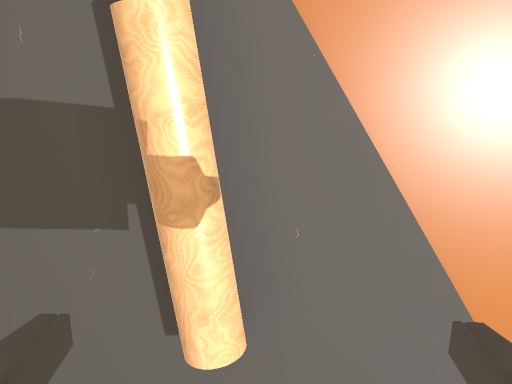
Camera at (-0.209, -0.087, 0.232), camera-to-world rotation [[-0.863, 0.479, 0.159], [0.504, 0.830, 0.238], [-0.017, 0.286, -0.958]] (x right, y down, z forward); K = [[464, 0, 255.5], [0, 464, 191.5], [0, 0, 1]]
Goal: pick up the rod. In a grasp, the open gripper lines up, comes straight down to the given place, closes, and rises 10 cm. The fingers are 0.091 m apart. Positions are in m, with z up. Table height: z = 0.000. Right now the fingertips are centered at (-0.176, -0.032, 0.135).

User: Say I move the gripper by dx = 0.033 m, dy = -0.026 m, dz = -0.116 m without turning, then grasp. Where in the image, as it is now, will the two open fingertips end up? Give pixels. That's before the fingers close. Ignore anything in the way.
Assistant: (80, 179) and (269, 182)

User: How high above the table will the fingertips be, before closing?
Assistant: 0.019 m

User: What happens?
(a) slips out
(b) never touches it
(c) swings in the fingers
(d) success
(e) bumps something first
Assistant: d
